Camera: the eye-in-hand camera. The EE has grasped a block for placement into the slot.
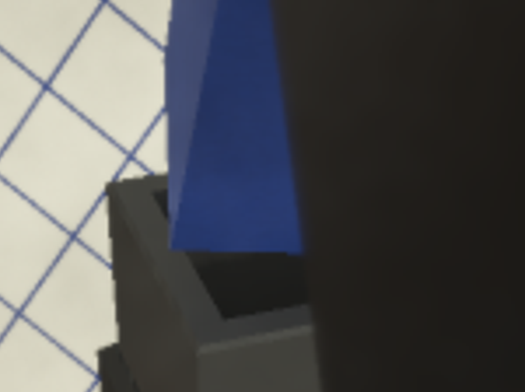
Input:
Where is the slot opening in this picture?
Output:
[300, 232]
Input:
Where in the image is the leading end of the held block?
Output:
[267, 158]
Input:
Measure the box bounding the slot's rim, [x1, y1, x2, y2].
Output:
[150, 156, 458, 320]
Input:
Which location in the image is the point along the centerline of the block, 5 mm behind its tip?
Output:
[276, 127]
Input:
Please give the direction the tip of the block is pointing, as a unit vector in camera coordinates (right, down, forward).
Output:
[-0.21, 0.17, 0.96]
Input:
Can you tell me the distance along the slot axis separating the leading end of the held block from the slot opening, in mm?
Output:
6.7 mm
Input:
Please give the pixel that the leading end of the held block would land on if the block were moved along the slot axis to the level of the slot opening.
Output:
[268, 239]
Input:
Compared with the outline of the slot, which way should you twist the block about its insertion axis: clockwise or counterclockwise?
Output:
Twist it counterclockwise.
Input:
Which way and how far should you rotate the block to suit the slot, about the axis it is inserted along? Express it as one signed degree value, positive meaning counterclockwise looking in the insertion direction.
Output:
+14.4°
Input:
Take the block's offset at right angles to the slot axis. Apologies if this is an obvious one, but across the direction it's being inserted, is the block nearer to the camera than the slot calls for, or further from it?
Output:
nearer
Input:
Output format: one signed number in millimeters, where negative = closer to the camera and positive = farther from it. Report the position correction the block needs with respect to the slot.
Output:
0.9
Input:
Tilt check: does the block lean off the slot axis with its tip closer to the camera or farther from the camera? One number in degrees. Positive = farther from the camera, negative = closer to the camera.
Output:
36.0
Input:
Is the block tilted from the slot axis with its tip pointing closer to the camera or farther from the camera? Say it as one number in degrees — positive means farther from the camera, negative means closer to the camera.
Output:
36.0
